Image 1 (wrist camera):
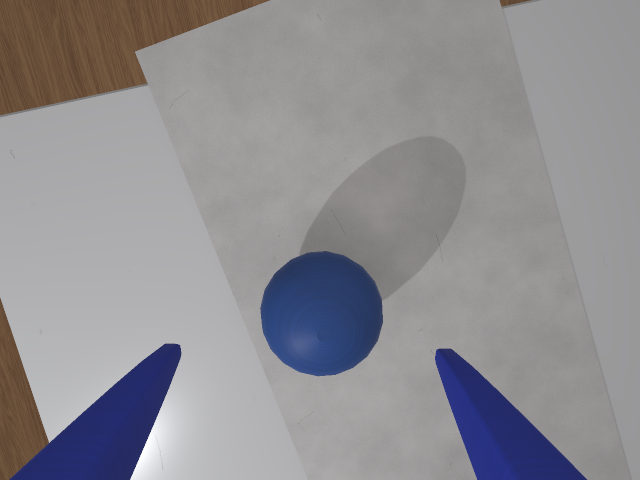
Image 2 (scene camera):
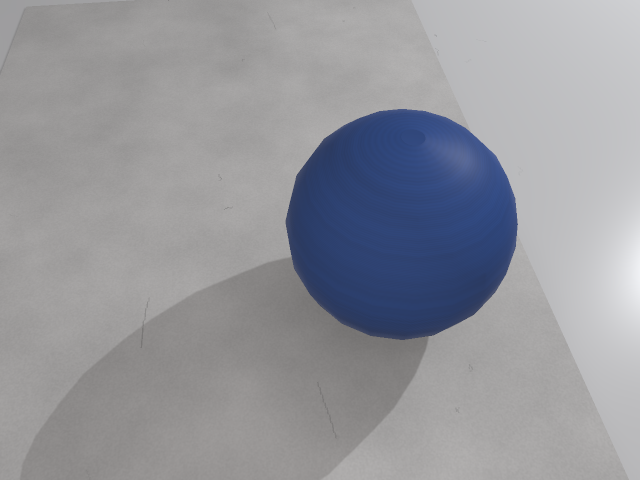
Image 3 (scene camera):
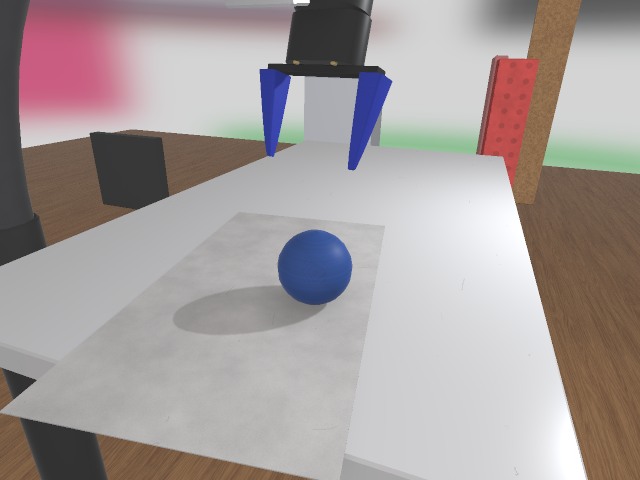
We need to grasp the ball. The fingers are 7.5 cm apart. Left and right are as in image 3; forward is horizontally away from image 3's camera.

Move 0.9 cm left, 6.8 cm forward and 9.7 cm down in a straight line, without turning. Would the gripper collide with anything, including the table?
Yes
